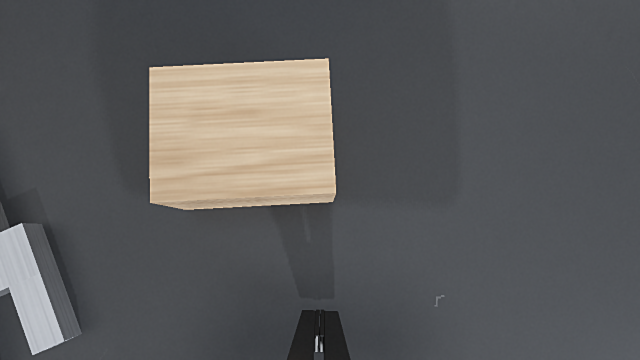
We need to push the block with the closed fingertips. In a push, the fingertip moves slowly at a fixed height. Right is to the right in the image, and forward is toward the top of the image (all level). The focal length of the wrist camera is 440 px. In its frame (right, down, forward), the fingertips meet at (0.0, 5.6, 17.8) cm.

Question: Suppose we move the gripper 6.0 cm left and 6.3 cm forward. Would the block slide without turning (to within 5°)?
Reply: No
